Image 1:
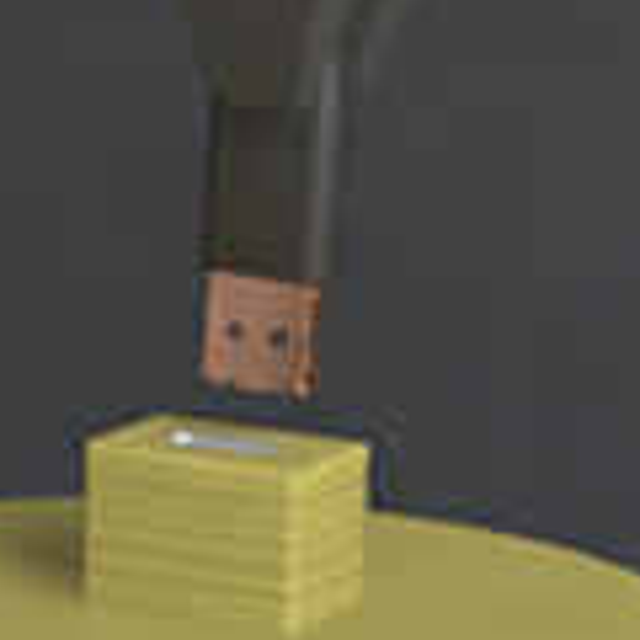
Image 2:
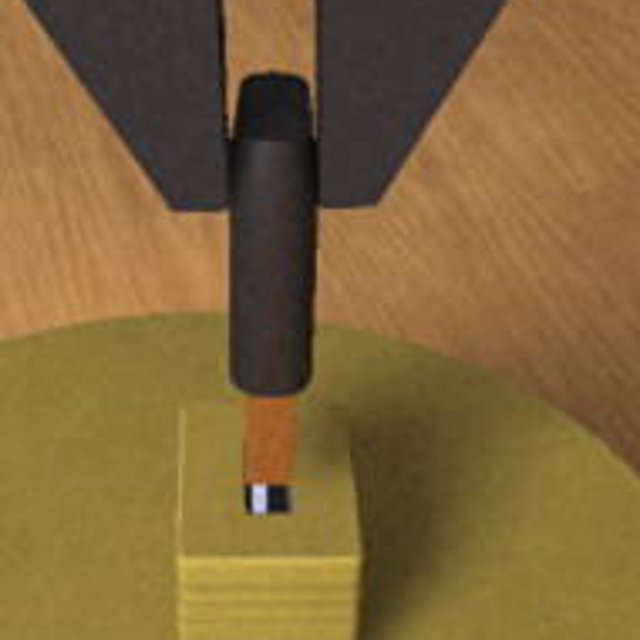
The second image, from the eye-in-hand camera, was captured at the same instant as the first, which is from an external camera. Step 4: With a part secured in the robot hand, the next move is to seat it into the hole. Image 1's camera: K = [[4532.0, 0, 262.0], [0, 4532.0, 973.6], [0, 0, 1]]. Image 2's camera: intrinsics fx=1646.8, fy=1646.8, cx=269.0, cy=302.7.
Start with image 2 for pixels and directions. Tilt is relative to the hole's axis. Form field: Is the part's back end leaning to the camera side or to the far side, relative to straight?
The back end leans 2° to the camera side.

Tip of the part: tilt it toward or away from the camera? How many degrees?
Toward, 2°

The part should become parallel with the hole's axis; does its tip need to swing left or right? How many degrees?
0 degrees

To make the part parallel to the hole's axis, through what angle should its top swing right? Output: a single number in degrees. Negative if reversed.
0

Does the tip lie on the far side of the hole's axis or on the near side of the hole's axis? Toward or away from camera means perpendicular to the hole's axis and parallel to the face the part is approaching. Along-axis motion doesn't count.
near side
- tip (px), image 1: (261, 384)
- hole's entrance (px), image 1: (227, 443)
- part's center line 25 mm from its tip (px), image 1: (279, 151)
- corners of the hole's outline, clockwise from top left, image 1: (166, 439), (186, 432), (288, 446), (268, 454)
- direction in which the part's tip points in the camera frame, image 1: [-0.07, 0.94, 0.34]
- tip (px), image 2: (268, 445)
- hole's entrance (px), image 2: (267, 475)
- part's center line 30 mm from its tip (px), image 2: (273, 189)
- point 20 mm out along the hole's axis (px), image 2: (270, 316)
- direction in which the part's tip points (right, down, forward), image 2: [-0.01, 0.81, 0.58]
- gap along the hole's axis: 7.0 mm
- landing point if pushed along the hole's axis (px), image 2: (267, 499)
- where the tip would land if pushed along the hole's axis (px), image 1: (258, 448)
